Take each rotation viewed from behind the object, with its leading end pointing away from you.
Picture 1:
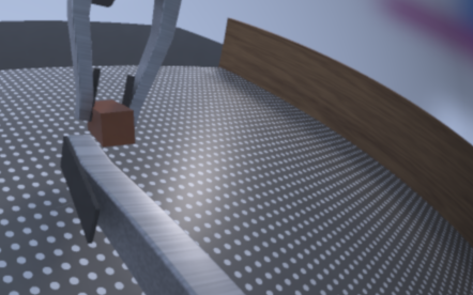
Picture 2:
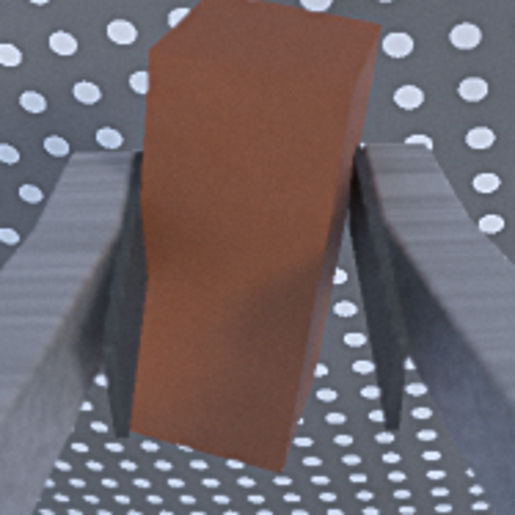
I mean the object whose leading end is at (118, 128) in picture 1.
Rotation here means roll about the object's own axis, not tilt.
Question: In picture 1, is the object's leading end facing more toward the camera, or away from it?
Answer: Toward
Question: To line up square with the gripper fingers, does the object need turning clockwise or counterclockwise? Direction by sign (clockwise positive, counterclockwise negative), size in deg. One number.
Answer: -16.1
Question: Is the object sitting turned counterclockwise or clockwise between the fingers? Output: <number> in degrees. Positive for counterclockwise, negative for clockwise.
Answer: -16.1
